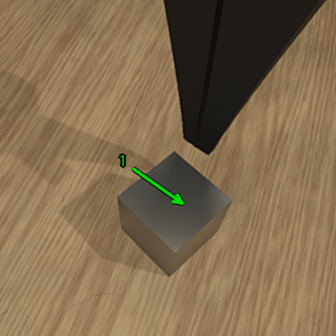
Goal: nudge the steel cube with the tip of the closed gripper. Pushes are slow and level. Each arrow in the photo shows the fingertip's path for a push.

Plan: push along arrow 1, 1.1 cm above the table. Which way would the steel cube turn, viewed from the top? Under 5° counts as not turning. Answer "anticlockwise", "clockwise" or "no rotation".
clockwise
